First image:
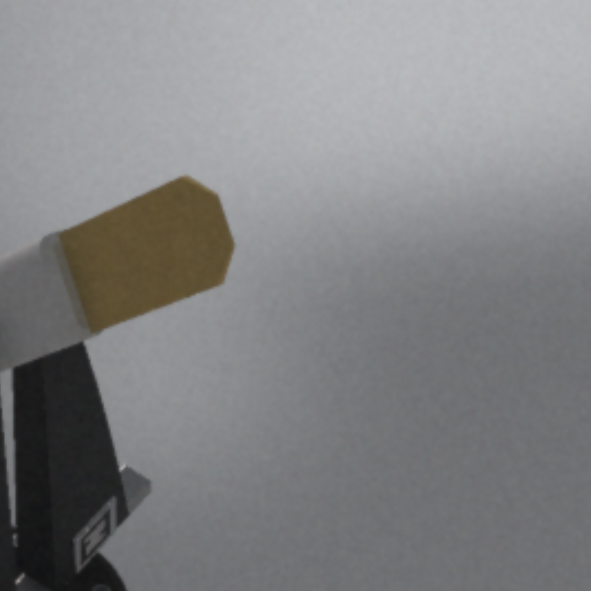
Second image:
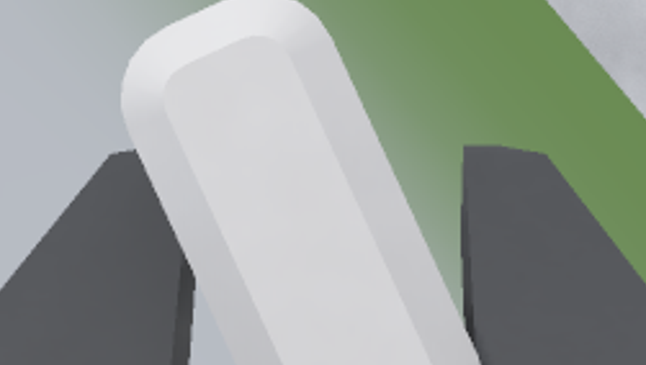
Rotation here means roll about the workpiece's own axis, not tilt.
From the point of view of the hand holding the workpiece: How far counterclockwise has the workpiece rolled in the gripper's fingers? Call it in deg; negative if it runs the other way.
25

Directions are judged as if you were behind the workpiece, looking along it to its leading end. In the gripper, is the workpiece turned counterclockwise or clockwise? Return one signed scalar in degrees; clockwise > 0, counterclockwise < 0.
-25

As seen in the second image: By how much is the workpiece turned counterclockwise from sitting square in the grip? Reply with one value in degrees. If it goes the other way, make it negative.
25

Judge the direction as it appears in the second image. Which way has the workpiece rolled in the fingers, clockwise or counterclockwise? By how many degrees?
Counterclockwise, 25°
